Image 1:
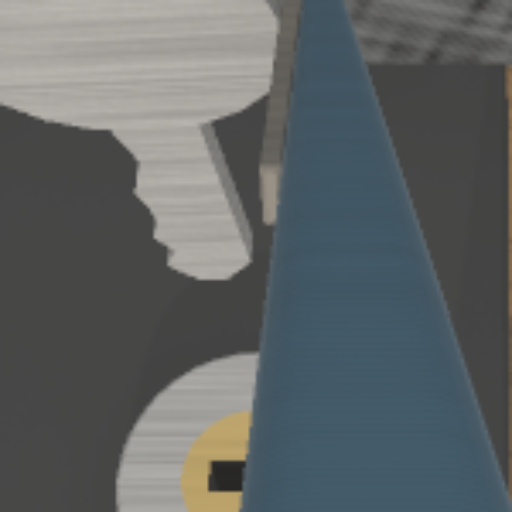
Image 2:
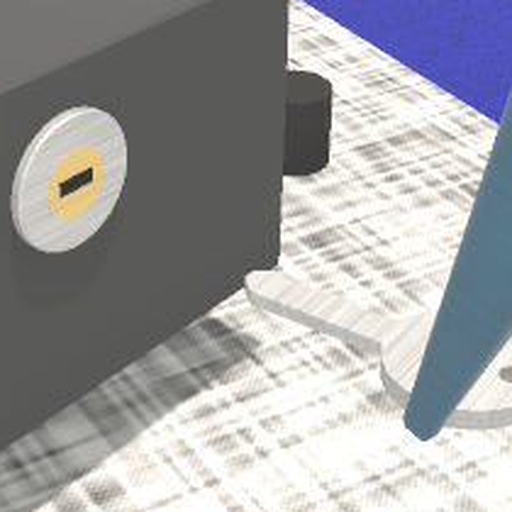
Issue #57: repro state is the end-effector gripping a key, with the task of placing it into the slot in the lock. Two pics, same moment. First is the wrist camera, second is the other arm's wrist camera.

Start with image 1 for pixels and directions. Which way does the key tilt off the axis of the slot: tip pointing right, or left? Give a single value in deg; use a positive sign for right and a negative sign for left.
5
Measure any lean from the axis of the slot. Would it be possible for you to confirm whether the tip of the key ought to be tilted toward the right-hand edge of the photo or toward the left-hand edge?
It ought to be tilted toward the left-hand edge.
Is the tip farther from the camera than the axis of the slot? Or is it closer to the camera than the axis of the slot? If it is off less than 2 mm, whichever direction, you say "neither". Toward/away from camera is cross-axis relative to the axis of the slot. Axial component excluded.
Farther
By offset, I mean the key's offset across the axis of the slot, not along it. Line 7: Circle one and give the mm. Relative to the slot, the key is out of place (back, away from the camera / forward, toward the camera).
Back, away from the camera, 3.2 mm
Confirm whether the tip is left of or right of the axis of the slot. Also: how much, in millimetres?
Right, 1.0 mm
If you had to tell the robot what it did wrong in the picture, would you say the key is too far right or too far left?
I'd say it's too far right.
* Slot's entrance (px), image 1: (249, 476)
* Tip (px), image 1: (215, 266)
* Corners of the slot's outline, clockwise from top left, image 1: (210, 461), (291, 461), (289, 491), (207, 491)
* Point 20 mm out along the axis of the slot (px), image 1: (231, 392)
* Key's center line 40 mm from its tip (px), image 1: (110, 13)
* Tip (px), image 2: (248, 280)
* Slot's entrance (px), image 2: (75, 182)
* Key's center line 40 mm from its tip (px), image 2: (472, 368)
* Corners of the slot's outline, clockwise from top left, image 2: (58, 183), (92, 166), (92, 181), (59, 199)
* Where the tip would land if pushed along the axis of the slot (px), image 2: (76, 199)
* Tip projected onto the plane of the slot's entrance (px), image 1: (252, 443)
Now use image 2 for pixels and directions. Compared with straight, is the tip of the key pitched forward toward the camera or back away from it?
The tip is pitched forward toward the camera.
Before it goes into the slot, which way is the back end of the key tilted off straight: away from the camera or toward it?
The back end is tilted 4° away from the camera.
